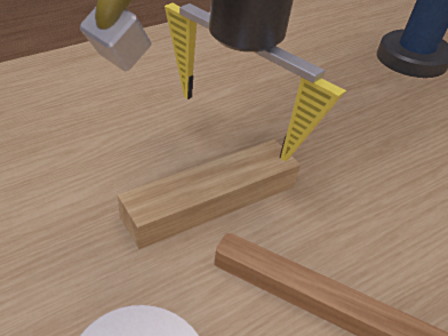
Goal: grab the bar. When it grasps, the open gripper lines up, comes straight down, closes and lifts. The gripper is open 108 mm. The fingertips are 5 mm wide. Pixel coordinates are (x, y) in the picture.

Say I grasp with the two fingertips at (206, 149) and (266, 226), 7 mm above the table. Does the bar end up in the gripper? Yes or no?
Yes
